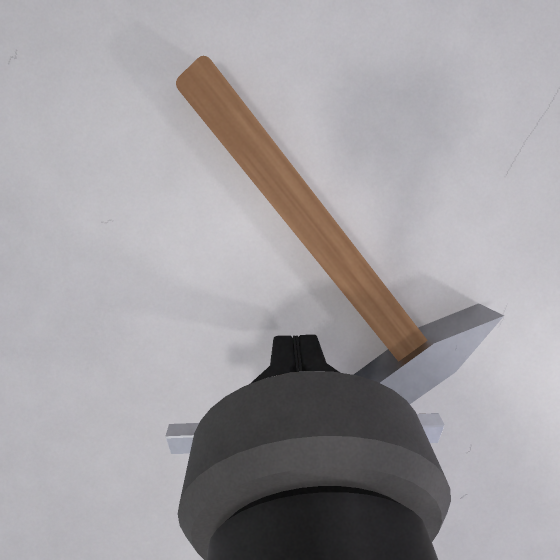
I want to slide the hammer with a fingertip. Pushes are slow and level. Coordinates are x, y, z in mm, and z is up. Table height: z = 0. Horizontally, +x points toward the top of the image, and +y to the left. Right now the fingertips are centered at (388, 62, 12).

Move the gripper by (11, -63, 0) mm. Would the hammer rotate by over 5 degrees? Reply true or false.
true
